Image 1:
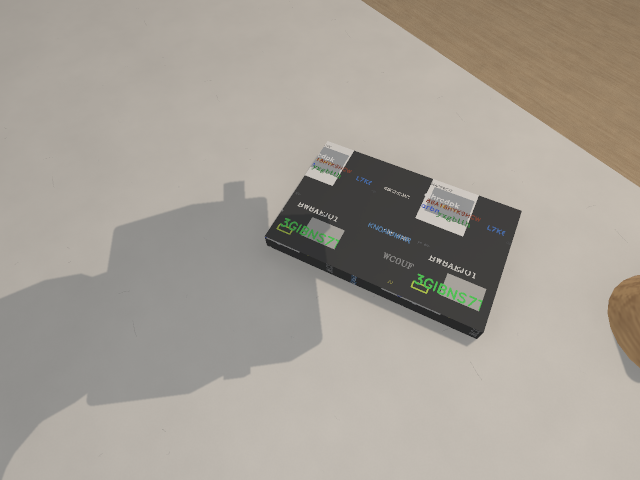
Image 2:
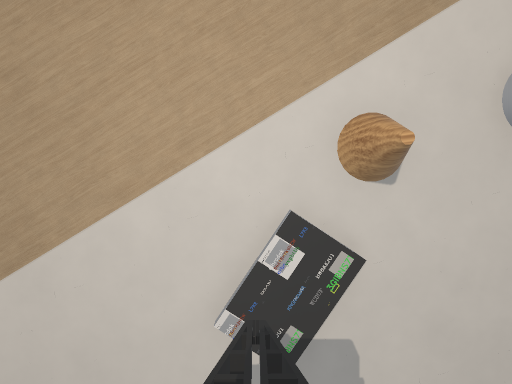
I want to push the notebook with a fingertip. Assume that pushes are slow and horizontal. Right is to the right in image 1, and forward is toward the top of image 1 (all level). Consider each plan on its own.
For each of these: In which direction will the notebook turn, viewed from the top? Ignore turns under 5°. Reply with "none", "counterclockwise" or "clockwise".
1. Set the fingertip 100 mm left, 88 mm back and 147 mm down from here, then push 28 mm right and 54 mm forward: clockwise
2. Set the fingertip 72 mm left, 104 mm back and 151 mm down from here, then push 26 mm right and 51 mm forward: none
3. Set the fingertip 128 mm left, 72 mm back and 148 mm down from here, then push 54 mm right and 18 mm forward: clockwise
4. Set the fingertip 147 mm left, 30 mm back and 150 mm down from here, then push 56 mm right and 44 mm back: counterclockwise
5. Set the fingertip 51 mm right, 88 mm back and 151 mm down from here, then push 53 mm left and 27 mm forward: none
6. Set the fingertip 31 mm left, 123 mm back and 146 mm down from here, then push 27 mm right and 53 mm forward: counterclockwise
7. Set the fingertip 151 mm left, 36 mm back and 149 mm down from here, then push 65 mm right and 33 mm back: counterclockwise
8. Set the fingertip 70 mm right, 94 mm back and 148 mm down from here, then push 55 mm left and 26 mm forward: none
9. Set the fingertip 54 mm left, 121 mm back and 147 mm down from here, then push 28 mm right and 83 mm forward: counterclockwise
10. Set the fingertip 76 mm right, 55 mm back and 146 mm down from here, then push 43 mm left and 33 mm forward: counterclockwise
